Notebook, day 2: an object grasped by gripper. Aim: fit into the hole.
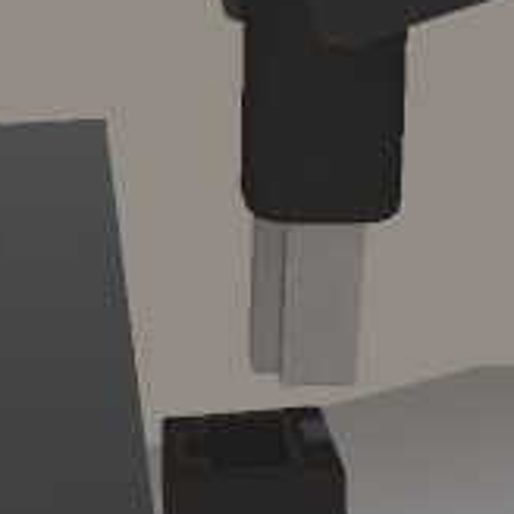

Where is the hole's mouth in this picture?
(247, 442)

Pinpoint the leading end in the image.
(309, 362)

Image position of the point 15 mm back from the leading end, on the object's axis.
(317, 203)

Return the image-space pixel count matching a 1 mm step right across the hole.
11.2

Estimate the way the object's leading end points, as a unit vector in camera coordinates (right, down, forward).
[0.00, 0.99, 0.13]

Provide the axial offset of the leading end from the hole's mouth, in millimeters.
5.9

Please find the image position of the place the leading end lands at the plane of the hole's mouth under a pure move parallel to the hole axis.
(312, 421)

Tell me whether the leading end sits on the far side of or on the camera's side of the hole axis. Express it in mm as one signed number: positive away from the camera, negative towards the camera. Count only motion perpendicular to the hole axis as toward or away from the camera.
4.0

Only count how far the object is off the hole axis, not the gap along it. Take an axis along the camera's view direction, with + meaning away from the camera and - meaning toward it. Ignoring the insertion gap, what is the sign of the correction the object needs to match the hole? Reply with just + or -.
-

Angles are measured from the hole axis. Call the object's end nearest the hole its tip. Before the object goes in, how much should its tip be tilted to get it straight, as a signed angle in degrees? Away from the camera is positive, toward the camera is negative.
-2.7°

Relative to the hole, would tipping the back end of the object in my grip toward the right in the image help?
No

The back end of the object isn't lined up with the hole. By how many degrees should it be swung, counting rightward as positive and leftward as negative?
-5.0°

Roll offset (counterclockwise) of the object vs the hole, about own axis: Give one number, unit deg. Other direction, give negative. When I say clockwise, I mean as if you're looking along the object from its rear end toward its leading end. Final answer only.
-0.3

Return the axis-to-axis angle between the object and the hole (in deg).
5.7
